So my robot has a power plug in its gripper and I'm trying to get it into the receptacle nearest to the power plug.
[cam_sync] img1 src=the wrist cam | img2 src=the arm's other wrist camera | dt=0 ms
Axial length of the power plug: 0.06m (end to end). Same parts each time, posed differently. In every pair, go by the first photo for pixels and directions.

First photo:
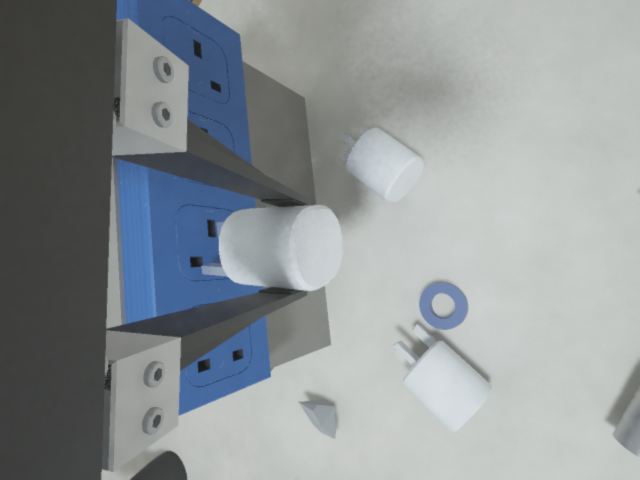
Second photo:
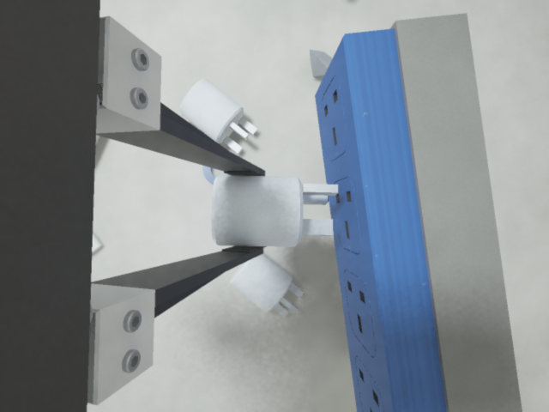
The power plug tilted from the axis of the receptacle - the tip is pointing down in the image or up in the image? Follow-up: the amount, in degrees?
9° up
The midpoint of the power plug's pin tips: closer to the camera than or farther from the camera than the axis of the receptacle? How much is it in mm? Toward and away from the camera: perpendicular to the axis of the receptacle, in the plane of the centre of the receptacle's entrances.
1 mm closer
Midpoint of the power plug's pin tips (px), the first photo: (221, 245)
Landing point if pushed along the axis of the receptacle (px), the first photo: (212, 246)

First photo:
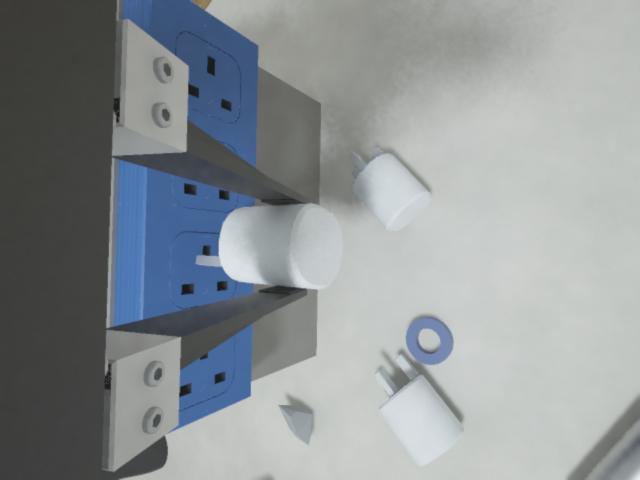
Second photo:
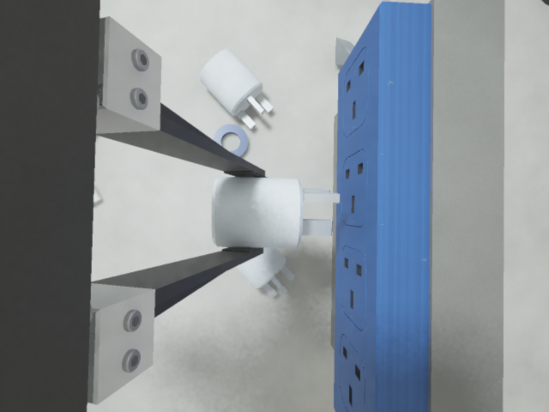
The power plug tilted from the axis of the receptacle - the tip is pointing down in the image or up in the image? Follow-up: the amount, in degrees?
0°
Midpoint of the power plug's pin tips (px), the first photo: (221, 245)
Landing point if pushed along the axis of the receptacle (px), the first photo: (207, 244)
